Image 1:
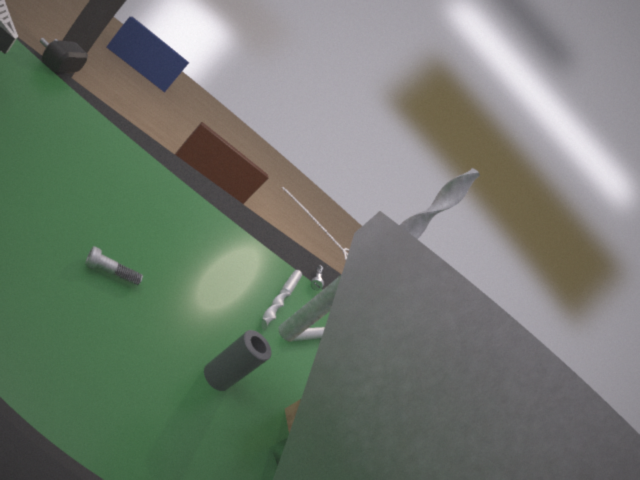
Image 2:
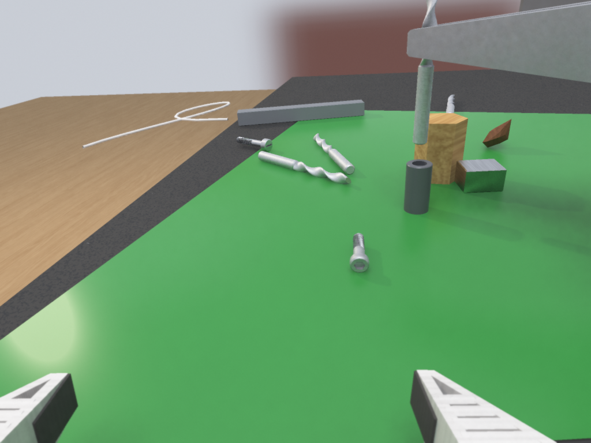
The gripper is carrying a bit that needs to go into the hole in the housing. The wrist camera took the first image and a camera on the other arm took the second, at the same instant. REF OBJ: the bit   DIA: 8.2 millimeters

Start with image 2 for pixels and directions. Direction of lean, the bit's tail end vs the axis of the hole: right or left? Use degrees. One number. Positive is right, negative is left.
0

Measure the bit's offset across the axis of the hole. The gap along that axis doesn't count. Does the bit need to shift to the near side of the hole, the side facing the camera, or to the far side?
near

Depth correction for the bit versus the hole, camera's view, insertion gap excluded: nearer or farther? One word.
nearer
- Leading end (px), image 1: (284, 334)
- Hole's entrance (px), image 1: (258, 344)
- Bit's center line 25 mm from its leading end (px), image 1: (328, 299)
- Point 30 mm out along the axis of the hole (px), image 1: (309, 303)
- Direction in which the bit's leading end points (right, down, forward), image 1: [-0.72, 0.64, 0.27]
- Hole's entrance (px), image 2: (419, 163)
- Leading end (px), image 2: (419, 143)
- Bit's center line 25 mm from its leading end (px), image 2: (423, 99)
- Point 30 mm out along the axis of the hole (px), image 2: (423, 112)
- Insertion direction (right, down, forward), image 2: [0.07, 0.88, 0.47]
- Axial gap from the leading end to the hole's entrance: 1.08 cm
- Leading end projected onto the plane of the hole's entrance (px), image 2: (418, 160)
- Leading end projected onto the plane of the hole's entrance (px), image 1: (267, 347)

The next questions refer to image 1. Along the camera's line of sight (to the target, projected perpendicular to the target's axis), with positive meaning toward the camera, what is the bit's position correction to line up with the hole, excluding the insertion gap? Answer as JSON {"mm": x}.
{"mm": 3.8}
